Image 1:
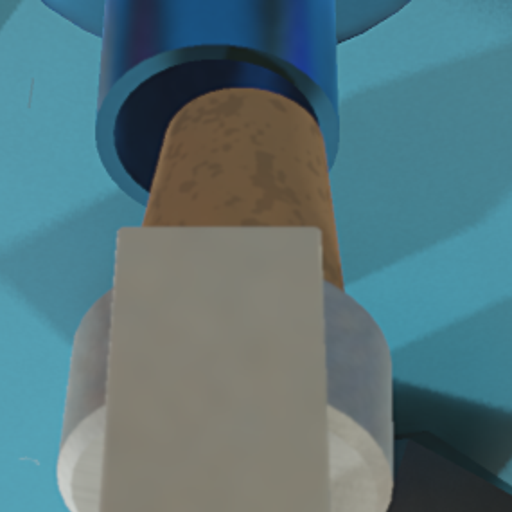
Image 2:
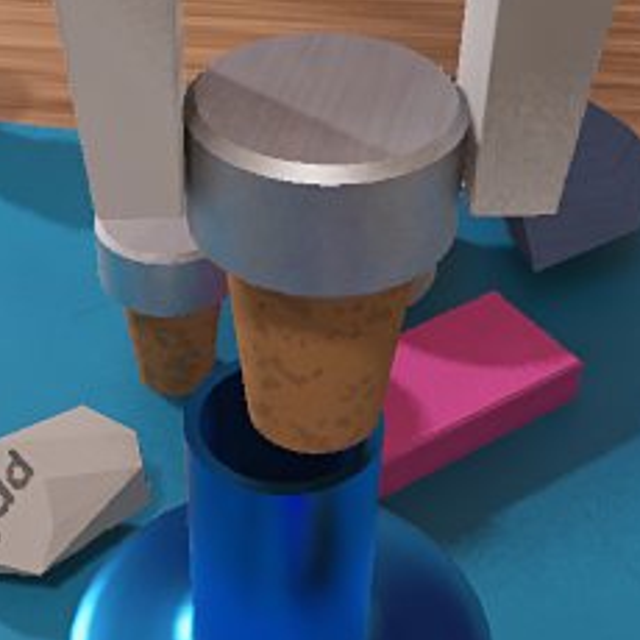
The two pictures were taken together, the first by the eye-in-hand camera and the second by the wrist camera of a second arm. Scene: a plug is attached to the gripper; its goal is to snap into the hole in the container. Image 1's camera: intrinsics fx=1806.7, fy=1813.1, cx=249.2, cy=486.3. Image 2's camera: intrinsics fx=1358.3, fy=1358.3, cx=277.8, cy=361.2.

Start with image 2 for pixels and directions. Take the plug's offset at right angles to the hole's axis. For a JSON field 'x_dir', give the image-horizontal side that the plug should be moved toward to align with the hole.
left

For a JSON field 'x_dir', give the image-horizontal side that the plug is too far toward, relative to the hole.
right

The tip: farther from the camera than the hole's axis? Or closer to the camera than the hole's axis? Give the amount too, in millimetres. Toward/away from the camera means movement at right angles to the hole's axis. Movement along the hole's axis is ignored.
2.1 mm closer

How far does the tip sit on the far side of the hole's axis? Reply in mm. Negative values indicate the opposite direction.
-2.1

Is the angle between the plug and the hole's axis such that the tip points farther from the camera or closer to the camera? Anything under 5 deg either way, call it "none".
none

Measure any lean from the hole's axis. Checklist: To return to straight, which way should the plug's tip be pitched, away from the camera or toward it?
The tip should be pitched 2° away from the camera.
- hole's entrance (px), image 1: [217, 139]
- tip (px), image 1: [244, 149]
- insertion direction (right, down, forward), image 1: [0.00, -0.81, 0.58]
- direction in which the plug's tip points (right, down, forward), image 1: [0.04, -0.81, 0.58]
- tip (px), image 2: [314, 406]
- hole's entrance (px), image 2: [284, 419]
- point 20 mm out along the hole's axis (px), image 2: [287, 260]
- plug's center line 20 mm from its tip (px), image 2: [321, 234]
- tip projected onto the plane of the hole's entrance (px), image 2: [313, 435]
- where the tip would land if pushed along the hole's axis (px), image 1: [244, 114]
